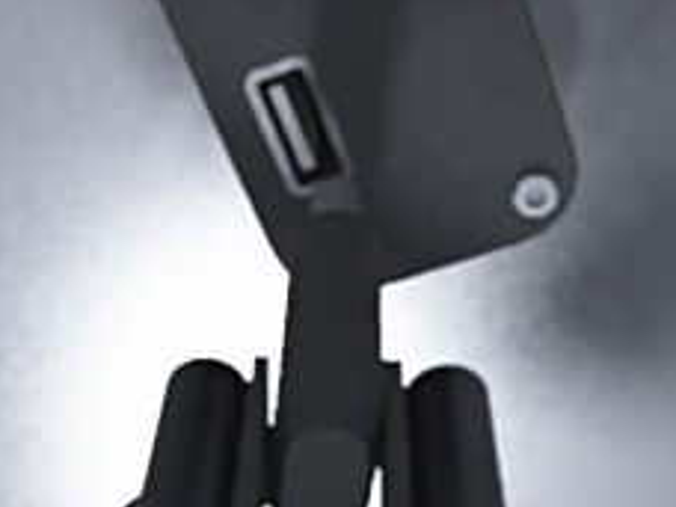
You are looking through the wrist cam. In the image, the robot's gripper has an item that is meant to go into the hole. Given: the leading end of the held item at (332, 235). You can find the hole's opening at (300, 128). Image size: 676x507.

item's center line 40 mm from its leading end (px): (324, 464)
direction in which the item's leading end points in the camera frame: [0.09, -0.46, 0.88]
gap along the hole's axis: 5 mm
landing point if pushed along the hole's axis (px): (332, 215)

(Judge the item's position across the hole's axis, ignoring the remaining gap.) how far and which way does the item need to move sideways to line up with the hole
4 mm left

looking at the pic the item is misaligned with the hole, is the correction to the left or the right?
to the left

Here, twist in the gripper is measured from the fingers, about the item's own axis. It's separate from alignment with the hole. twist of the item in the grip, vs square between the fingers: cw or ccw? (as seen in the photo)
cw

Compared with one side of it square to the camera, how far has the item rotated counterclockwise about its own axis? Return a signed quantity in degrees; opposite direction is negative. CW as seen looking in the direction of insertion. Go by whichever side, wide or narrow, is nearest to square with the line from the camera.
-3.6

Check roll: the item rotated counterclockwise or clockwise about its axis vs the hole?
clockwise

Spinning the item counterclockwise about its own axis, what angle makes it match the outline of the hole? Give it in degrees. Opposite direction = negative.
+25.8

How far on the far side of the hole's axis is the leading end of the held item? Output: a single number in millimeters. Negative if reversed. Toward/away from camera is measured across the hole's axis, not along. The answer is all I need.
+10

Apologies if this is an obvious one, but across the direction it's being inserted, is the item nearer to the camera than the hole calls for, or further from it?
further
